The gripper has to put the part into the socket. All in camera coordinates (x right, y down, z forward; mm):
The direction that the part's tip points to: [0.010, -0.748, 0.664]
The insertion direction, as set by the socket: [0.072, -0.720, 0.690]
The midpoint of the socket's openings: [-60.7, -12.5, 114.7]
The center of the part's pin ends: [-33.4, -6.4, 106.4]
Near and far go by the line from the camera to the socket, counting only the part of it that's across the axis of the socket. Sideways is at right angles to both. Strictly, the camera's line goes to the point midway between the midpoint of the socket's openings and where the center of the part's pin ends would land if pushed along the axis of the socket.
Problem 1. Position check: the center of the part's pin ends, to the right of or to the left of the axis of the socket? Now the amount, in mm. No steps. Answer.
Right, 21.7 mm
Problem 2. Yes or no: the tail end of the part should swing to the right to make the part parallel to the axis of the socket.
No
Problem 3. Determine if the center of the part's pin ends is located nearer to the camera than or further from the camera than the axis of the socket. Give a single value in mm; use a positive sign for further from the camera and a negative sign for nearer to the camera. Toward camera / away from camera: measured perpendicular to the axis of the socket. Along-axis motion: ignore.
-17.8
